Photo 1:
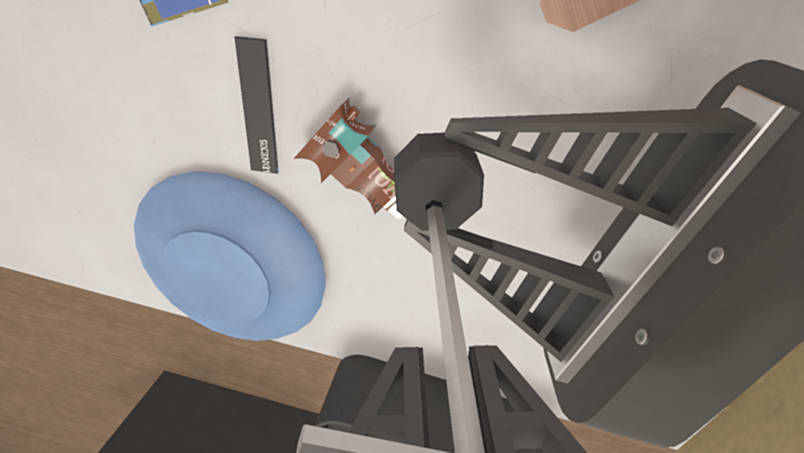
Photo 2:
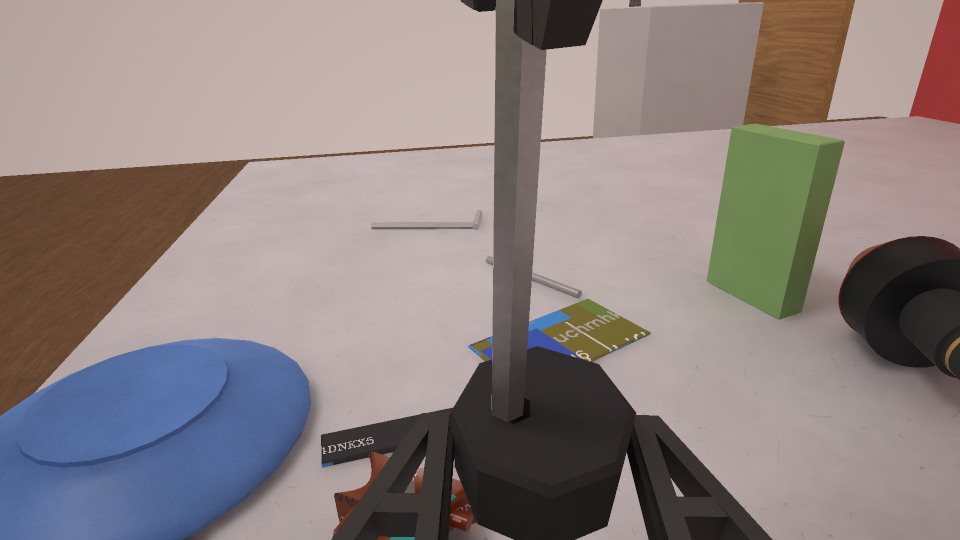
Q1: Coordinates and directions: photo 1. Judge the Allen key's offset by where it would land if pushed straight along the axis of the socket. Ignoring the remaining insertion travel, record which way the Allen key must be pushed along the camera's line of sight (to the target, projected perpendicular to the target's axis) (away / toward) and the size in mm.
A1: Toward, 1 mm
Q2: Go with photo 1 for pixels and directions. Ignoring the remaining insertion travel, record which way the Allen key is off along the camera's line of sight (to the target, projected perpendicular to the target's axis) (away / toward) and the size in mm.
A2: Away, 1 mm
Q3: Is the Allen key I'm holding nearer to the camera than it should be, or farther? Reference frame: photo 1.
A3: It's farther than it should be.
